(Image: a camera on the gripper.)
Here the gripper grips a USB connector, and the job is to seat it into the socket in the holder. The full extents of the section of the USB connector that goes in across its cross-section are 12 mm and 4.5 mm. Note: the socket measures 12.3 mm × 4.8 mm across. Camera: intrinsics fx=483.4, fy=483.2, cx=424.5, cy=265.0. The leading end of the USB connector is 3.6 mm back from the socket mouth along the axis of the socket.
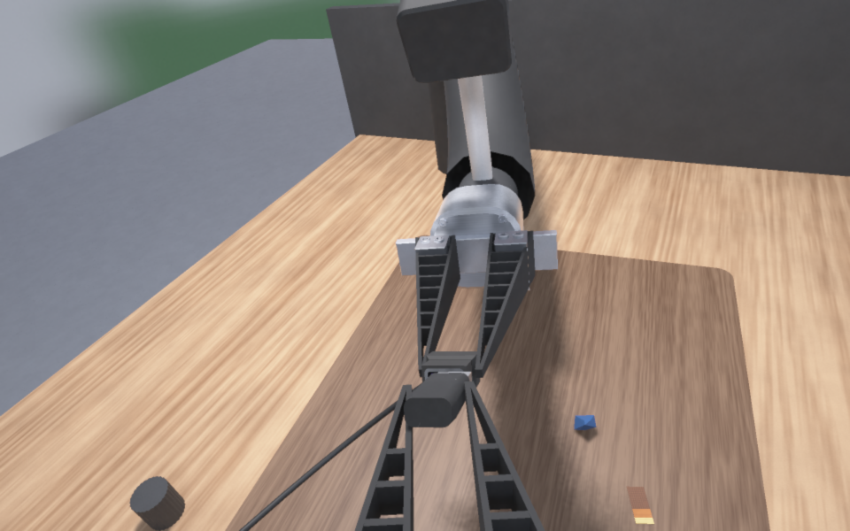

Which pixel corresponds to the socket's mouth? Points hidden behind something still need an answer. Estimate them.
[444, 378]
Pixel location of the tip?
[455, 378]
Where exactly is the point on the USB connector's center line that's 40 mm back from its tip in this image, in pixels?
[431, 407]
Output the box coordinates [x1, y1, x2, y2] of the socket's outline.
[427, 371, 461, 385]
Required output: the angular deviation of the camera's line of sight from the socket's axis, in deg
16 degrees
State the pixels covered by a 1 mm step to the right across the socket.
2.7
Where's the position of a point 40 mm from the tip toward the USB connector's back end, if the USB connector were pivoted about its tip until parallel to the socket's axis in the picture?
[430, 406]
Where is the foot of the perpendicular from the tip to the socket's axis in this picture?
[442, 380]
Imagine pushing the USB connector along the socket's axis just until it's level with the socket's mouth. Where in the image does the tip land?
[456, 376]
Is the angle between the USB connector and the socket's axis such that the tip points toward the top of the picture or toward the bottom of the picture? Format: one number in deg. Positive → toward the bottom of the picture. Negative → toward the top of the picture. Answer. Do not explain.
0
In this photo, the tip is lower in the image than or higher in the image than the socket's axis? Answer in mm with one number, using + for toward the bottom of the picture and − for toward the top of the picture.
-1.0
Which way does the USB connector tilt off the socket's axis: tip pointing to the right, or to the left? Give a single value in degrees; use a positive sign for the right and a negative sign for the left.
0
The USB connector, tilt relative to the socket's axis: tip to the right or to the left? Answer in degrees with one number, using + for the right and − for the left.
0
